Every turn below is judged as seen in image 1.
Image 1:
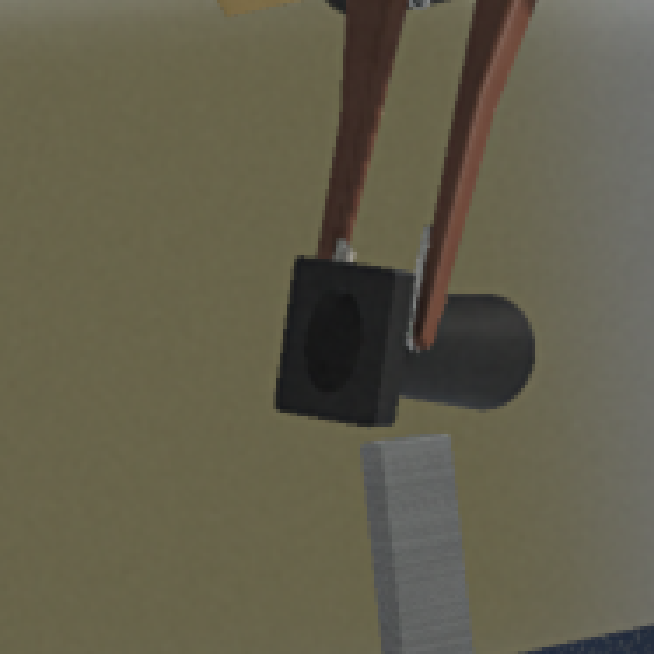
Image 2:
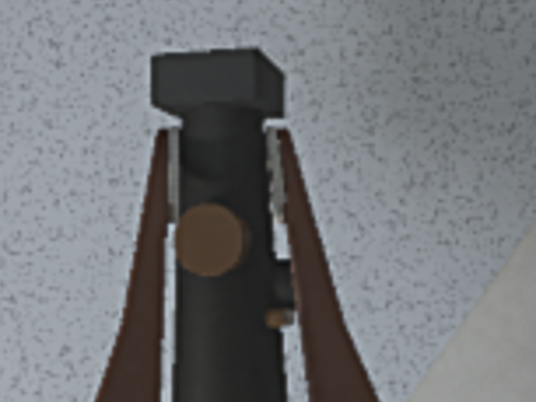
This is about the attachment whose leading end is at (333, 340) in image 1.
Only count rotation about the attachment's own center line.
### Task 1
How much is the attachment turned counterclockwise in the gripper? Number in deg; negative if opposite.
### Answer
-14.6
